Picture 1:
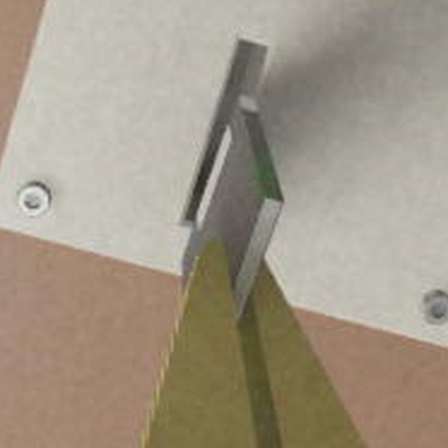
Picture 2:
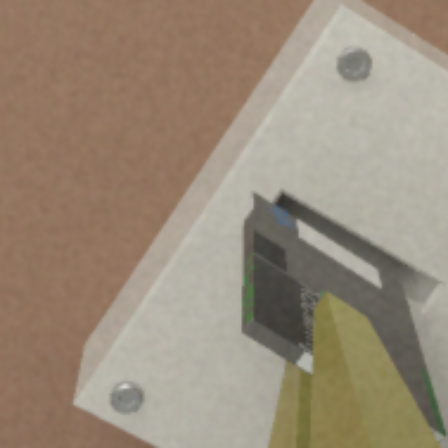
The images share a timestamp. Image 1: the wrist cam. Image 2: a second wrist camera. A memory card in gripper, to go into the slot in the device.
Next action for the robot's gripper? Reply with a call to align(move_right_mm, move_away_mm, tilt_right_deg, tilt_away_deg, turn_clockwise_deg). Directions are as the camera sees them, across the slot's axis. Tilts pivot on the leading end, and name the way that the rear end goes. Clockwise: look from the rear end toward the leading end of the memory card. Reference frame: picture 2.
align(3.6, 3.9, 2, 2, -1)
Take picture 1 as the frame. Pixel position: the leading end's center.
(217, 180)
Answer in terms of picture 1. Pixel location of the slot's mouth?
(226, 135)
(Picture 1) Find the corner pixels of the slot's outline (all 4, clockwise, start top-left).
(240, 39), (269, 47), (212, 229), (184, 221)
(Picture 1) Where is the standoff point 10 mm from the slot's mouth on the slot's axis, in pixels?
(232, 160)
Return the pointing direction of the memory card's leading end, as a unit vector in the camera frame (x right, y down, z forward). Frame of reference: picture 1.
[-0.02, -0.18, 0.98]
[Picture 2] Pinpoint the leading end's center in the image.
(324, 244)
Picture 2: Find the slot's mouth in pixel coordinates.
(354, 252)
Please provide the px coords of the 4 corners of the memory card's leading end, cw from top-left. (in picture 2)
(253, 190), (402, 284), (393, 296), (244, 203)
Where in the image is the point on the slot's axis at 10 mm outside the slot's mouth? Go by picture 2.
(365, 290)
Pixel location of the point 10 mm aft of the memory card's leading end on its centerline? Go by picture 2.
(329, 280)
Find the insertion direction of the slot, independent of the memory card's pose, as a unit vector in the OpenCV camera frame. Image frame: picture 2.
[-0.07, -0.25, 0.97]
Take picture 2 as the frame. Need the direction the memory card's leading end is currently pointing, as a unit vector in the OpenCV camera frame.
[-0.02, -0.23, 0.97]
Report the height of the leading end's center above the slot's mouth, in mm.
2.9
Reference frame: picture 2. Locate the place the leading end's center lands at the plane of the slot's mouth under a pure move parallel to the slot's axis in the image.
(321, 234)
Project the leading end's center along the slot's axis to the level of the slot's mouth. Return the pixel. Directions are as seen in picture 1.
(215, 173)
